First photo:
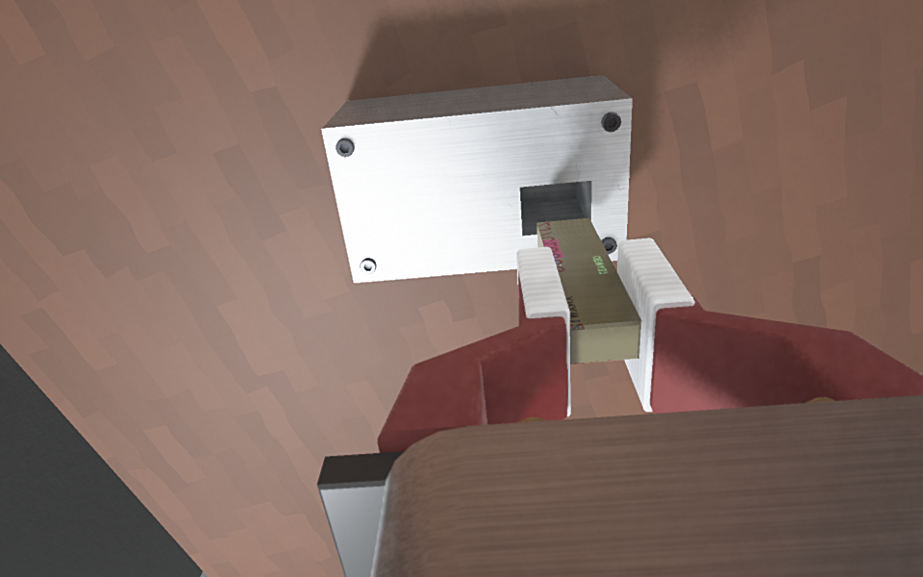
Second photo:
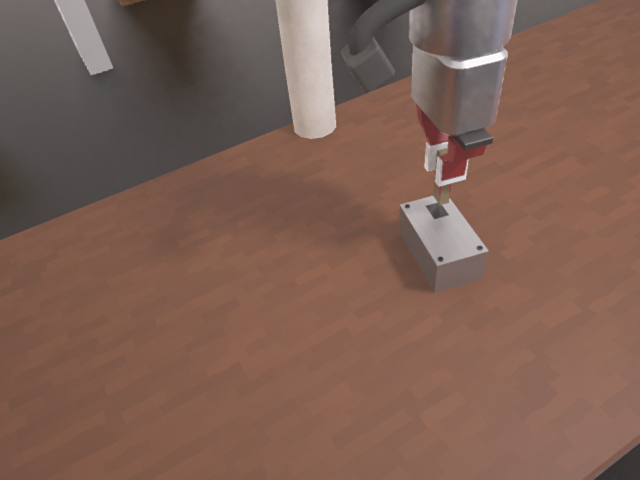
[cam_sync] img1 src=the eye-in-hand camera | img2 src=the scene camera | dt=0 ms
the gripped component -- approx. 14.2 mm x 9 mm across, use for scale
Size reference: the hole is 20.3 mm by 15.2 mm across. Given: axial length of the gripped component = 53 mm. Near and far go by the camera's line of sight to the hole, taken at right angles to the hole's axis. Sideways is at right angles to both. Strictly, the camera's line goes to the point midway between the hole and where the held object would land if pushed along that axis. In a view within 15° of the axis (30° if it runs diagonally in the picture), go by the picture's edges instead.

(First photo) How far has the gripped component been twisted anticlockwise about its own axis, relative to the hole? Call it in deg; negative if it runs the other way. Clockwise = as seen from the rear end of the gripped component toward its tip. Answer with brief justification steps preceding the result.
Across its tip, its midline runs from (539, 236) to (586, 232)
Matched to the hole, that would run from (539, 236) to (586, 232)
So it's rolled about 0°
Answer: 0
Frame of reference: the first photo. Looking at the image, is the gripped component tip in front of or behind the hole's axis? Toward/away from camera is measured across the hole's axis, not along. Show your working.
The first photo: tip at (563, 234), hole at (556, 209)
The second photo: tip at (440, 199), hole at (437, 210)
Let g be the gap along the axis, d the offset away from the first photo's camera, and s the offset to the right in the first photo
s ≈ -0.6 mm
In the first photo it looks 7.2 mm out along the axis: 0.39 g + 0.92 d = 7.2
In the second photo it looks 9.9 mm out along the axis: 0.74 g + 0.49 d + 0.47 s = 9.9
Solving: g = 11.9 mm, d = 2.8 mm
Answer: behind
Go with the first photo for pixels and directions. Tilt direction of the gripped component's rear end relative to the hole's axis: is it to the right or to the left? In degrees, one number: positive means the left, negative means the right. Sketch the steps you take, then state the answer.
Tip at (563, 234)
50 mm back along its center line: (601, 336)
If it were straight, that would be at (599, 336)
The difference has a component of 1.8 px to the right
At about 5.13 px/mm, that's 1.8 / 5.13 = 0.4 mm
Its rear end leans asin(0.4 / 50) = 0° that way
Answer: 0
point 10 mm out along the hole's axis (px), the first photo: (561, 222)
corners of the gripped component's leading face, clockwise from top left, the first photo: (538, 223), (586, 219), (586, 245), (539, 249)
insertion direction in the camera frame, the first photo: [0.01, -0.48, 0.88]
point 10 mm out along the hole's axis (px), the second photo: (437, 202)
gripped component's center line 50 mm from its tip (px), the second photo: (445, 155)
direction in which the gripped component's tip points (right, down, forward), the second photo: [0.10, 0.70, 0.71]
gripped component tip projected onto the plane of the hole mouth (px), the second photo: (439, 209)
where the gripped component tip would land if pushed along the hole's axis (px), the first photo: (557, 218)
